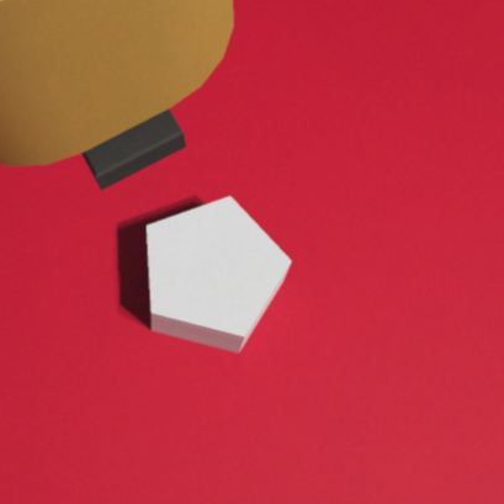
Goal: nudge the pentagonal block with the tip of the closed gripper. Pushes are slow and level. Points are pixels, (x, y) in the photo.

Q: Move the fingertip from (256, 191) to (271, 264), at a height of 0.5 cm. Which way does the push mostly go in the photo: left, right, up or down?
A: down

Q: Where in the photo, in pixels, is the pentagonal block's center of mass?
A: (210, 275)

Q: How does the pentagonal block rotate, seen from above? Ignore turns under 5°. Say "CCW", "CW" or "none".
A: CW
